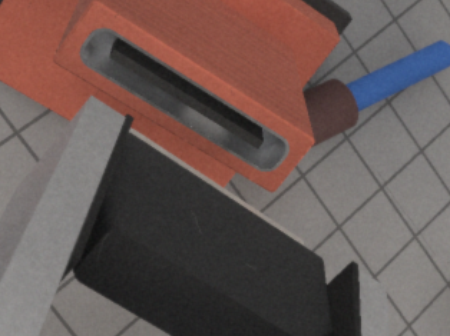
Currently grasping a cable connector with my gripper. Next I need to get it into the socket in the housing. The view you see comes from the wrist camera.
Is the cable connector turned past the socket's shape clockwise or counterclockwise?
clockwise
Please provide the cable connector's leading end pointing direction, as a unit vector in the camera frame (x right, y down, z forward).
[-0.07, -0.38, 0.92]
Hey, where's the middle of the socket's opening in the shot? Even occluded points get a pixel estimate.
[188, 103]
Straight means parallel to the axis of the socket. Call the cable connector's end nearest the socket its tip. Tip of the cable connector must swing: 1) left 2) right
1
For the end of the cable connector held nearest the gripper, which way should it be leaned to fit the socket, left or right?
right
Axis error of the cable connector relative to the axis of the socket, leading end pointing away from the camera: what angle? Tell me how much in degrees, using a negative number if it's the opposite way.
1
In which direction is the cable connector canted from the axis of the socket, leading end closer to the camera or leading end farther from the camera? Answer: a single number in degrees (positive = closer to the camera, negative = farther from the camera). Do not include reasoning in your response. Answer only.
-1
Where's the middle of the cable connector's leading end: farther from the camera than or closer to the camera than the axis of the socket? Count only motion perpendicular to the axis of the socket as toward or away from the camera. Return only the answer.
farther
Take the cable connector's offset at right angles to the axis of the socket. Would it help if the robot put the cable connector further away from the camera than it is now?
No
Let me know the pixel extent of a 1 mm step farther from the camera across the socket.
6.2
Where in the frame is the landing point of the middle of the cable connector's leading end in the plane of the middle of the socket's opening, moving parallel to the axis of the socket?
[209, 175]
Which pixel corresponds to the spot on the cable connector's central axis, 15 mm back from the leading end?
[204, 252]
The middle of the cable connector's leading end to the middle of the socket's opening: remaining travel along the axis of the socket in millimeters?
6.8 mm
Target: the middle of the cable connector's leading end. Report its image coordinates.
[209, 197]
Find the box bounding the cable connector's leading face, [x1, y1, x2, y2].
[110, 129, 303, 259]
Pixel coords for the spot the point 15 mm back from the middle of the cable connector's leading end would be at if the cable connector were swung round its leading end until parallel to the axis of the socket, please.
[209, 253]
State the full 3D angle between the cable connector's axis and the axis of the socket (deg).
3
